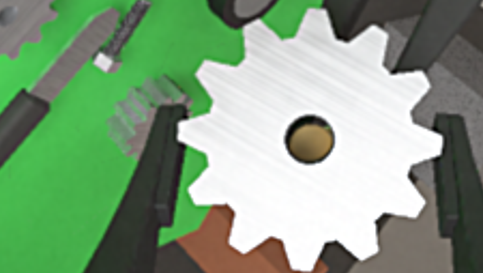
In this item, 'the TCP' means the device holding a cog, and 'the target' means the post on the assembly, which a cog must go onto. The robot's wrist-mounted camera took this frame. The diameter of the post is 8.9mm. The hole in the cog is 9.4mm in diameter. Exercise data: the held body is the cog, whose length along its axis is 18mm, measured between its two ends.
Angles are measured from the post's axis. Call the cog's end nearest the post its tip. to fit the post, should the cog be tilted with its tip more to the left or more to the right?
right
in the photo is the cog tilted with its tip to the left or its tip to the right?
left
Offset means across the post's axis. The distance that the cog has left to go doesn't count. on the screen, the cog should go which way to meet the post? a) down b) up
a
